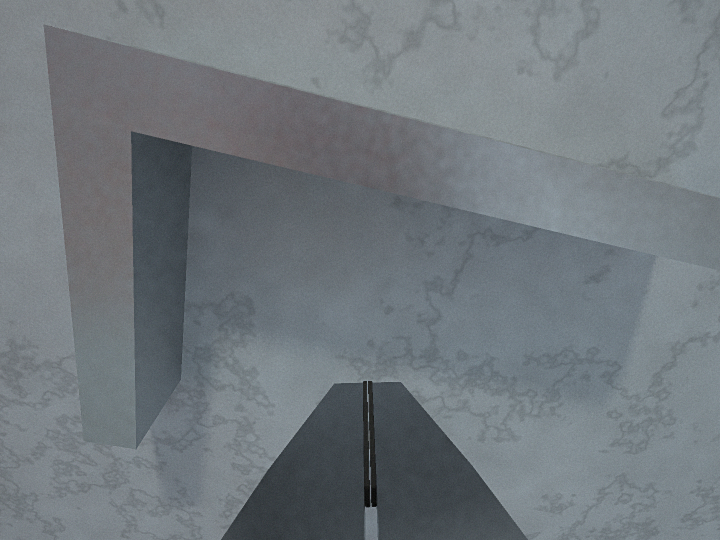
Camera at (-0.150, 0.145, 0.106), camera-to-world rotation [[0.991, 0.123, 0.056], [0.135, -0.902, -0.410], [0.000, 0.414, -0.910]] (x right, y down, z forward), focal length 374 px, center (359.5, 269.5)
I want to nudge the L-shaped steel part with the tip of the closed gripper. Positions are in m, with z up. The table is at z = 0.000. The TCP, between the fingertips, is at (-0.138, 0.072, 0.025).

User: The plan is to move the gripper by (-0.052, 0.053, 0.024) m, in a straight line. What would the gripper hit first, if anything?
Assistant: Nothing
